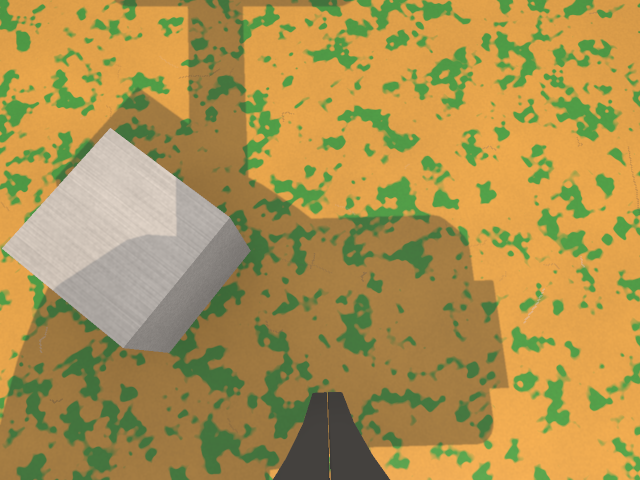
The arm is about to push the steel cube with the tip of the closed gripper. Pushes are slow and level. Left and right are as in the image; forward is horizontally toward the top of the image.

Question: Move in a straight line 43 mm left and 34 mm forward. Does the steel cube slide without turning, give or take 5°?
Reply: Yes.
